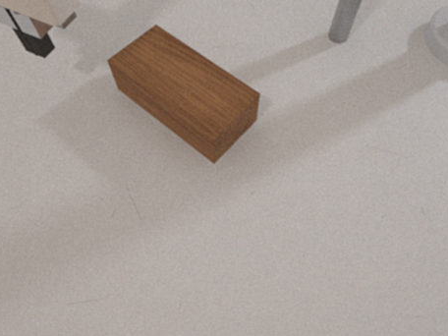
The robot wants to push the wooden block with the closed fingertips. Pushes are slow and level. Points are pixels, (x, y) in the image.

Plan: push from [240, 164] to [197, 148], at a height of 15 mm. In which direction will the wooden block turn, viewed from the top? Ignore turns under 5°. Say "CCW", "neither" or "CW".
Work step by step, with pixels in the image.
In the image, it goes mostly left.
The center of mass is at [183, 91]. Projected to the push's height, it's at [184, 95].
The push's line passes below the center of mass.
Pushing left, below the center of mass, turns it clockwise.
Answer: CW
